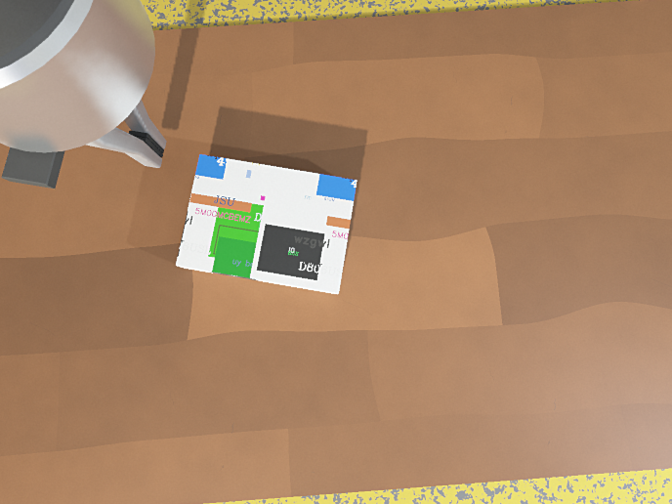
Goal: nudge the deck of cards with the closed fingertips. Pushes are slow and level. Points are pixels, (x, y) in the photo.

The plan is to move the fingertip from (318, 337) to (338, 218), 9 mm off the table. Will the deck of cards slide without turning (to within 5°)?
No.

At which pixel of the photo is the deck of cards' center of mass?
(269, 224)
